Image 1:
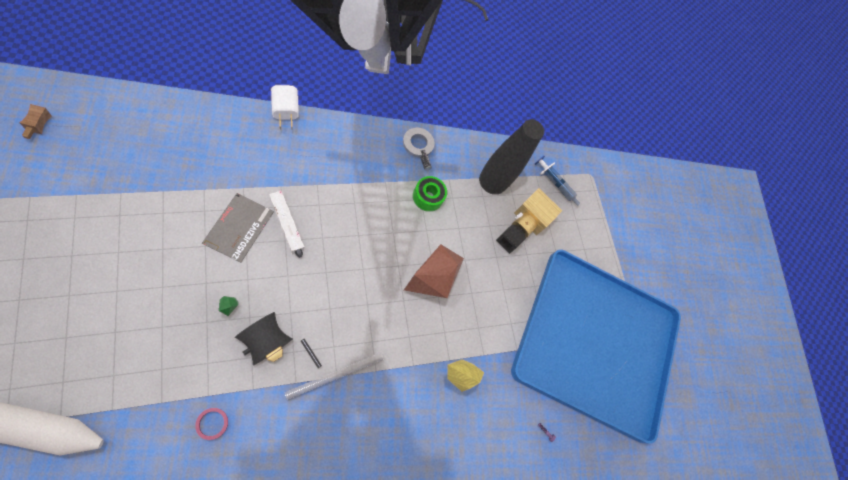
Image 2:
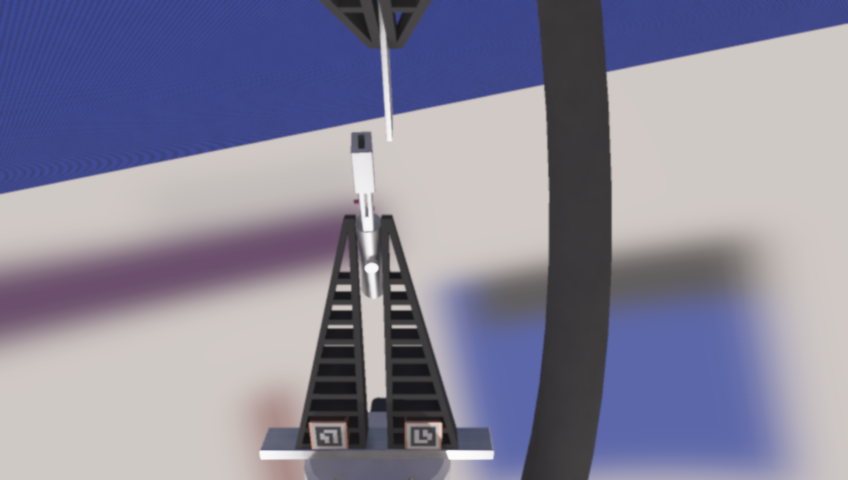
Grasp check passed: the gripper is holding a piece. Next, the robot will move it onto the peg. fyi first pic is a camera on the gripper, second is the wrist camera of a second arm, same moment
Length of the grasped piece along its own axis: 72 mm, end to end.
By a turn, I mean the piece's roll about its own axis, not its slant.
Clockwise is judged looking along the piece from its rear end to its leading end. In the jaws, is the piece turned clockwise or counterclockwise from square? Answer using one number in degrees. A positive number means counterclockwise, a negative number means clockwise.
-6.1
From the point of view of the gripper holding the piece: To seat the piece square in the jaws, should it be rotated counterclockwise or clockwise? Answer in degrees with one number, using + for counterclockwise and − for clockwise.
6.1
